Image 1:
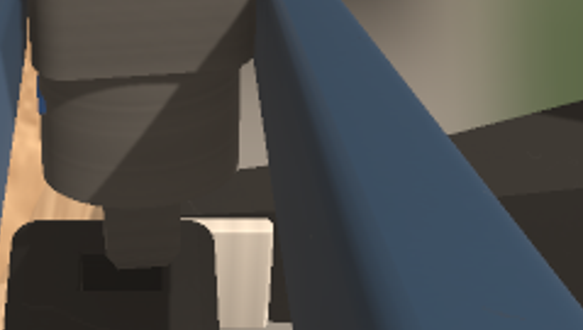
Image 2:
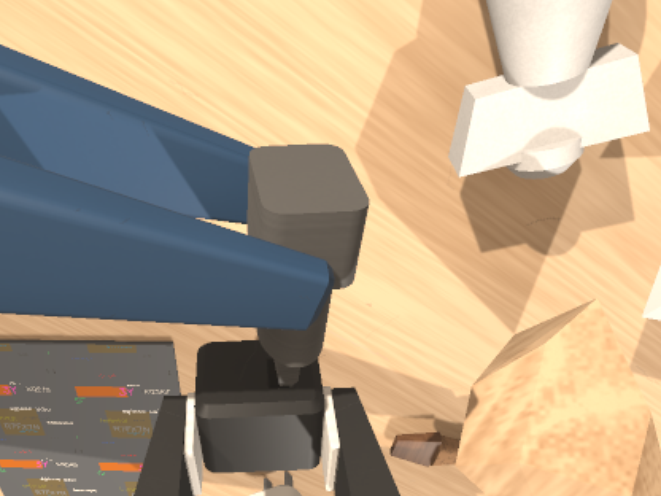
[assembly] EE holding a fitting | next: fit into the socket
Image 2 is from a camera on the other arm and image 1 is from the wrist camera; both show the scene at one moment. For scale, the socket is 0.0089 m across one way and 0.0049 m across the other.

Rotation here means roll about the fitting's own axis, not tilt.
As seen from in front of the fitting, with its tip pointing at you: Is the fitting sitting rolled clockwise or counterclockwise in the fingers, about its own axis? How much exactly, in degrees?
Clockwise, 5 degrees
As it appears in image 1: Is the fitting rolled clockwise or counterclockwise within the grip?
Counterclockwise
